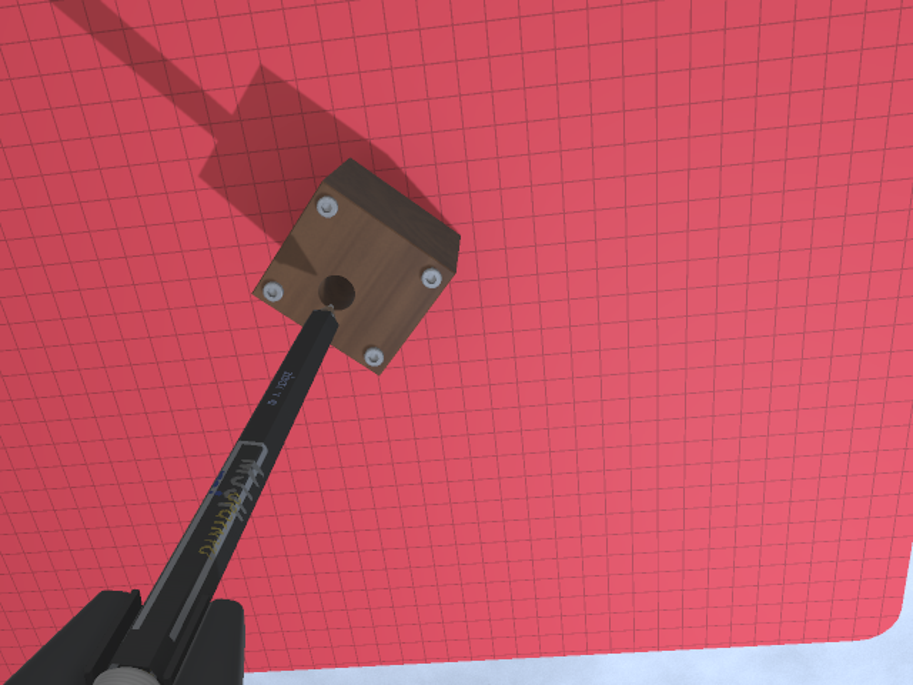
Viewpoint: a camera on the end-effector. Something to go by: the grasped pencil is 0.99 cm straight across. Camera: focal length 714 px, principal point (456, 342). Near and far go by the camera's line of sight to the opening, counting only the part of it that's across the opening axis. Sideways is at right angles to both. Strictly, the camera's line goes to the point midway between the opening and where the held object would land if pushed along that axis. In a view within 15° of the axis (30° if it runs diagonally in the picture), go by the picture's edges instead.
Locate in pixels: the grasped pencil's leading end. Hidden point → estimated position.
(331, 306)
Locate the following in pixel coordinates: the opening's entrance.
(336, 293)
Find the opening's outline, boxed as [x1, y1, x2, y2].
[318, 275, 355, 310]
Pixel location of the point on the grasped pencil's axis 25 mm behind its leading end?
(313, 341)
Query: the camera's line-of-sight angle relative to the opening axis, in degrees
22 deg
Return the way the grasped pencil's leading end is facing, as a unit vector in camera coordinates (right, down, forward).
[0.04, -0.44, 0.90]
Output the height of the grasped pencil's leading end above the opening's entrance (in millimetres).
10.9 mm
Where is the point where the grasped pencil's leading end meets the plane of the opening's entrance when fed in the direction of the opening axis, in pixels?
(338, 294)
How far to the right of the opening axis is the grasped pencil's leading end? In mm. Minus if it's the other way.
0.7
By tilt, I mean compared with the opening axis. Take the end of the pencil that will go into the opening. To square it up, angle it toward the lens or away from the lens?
Away from the lens
